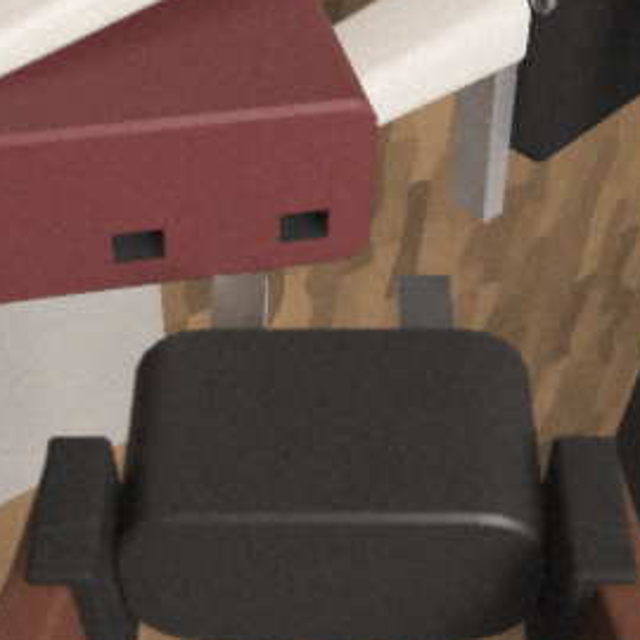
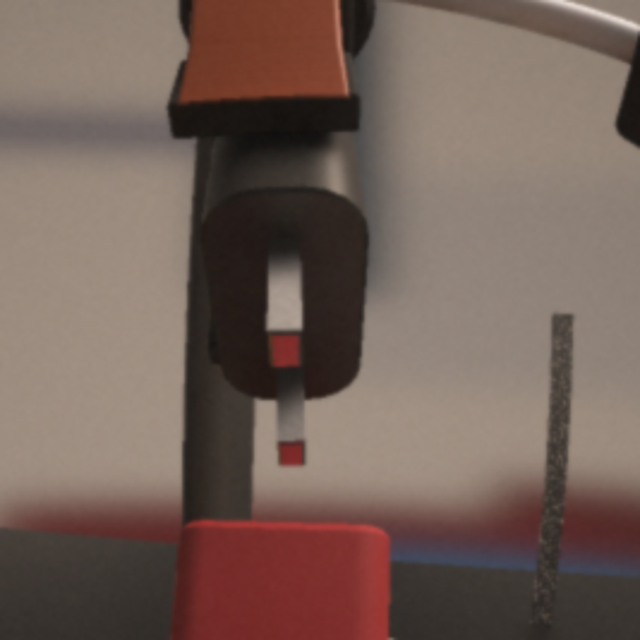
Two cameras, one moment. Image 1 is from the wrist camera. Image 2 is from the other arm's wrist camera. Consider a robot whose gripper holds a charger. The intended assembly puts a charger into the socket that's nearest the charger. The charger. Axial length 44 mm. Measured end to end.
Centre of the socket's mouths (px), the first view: (222, 236)
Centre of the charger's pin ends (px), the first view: (331, 284)
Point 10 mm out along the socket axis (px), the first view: (237, 283)
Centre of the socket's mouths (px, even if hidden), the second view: (258, 558)
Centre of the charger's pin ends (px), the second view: (289, 408)
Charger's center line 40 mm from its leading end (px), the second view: (287, 225)
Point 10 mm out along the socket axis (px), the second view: (262, 489)
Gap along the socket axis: 18 mm
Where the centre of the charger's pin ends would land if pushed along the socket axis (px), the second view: (281, 542)
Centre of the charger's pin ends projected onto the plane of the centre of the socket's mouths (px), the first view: (297, 199)
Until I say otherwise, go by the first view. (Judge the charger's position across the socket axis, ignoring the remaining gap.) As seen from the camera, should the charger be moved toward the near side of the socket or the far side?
far
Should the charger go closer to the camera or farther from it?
Farther
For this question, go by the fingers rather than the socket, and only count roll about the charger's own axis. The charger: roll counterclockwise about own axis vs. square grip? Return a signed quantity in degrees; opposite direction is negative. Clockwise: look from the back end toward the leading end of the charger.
0
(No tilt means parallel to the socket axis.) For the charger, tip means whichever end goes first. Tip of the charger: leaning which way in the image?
Right
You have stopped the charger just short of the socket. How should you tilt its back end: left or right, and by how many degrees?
Right, 15°
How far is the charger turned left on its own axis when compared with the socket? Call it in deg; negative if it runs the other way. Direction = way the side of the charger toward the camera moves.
3
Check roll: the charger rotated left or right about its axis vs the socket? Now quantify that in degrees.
Left, 3 degrees
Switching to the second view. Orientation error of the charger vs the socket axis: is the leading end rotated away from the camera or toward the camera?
Toward
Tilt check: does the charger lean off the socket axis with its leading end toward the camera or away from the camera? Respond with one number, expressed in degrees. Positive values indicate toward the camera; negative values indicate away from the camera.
15
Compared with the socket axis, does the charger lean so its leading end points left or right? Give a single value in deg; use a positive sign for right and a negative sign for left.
3
